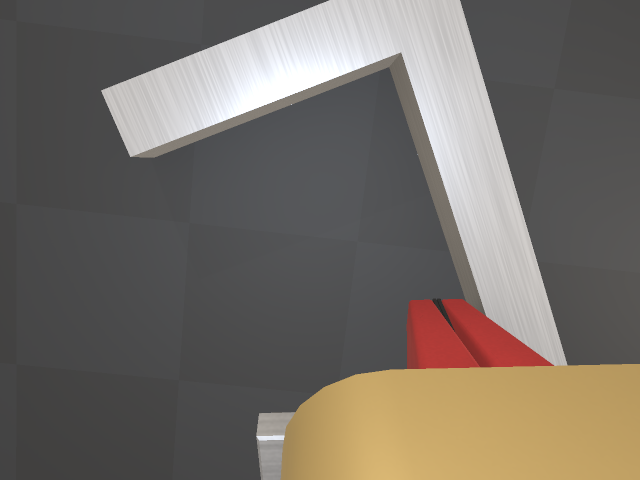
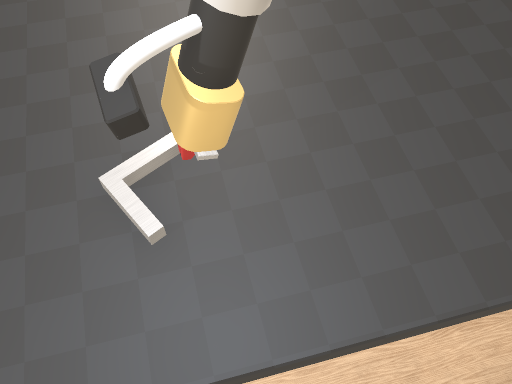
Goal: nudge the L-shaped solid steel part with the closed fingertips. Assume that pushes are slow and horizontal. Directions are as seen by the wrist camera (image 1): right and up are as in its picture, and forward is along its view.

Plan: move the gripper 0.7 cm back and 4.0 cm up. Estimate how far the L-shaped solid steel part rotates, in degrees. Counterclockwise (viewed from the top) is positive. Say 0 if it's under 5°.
12

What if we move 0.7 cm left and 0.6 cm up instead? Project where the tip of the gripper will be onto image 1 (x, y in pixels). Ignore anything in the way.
(410, 289)
